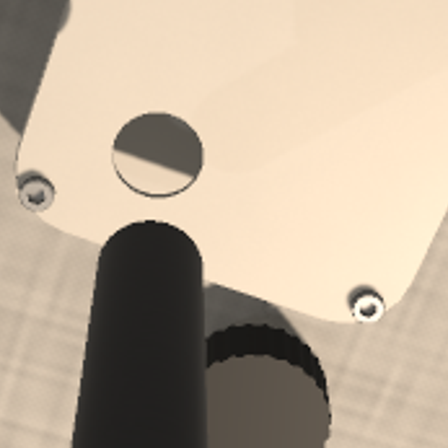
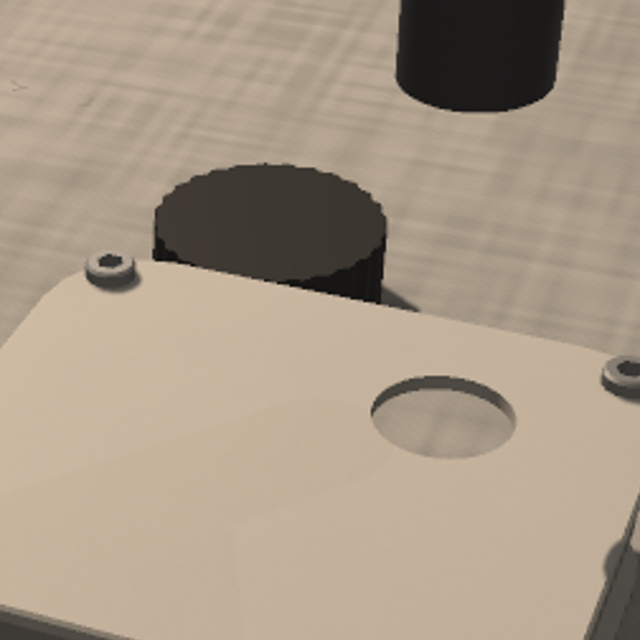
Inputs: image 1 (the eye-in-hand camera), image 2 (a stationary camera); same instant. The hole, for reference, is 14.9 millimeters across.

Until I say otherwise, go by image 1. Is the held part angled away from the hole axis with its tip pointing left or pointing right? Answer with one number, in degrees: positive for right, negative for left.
-1

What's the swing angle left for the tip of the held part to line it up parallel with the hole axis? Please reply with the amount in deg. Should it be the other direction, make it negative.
-1

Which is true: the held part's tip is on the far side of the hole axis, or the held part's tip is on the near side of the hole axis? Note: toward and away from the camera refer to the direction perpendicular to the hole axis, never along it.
far side
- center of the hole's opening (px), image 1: (157, 155)
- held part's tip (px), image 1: (150, 268)
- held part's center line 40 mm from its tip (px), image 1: (141, 425)
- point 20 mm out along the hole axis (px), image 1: (151, 203)
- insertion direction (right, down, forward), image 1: [-0.01, -0.40, 0.92]
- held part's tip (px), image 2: (475, 76)
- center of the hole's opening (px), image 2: (443, 416)
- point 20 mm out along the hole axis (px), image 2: (464, 244)
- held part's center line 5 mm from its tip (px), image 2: (479, 24)
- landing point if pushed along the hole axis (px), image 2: (436, 398)
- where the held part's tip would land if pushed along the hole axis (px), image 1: (161, 174)
